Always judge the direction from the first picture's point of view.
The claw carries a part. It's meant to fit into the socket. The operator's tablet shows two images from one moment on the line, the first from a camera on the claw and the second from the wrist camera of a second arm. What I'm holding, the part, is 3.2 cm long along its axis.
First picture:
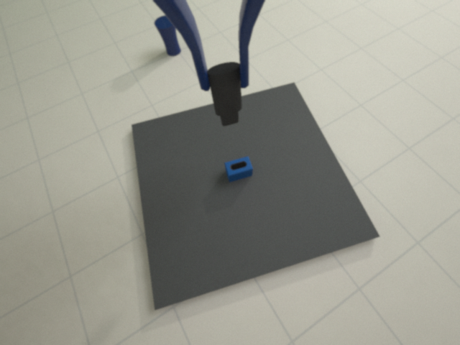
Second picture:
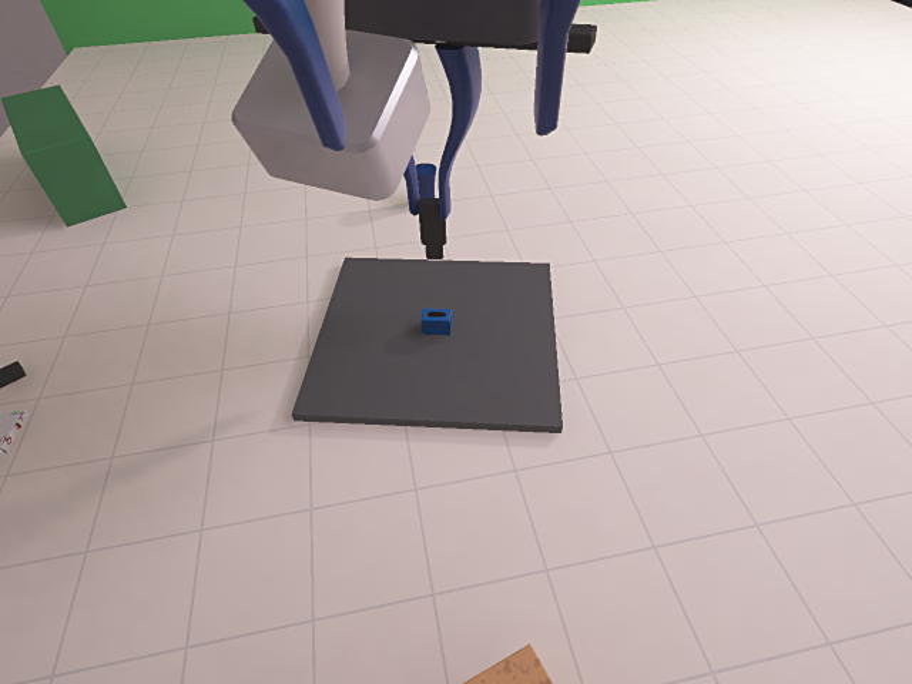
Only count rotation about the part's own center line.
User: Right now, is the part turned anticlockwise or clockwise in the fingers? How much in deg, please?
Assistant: Anticlockwise, 15 degrees
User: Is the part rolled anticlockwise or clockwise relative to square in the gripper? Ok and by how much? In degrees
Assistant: Anticlockwise, 15 degrees
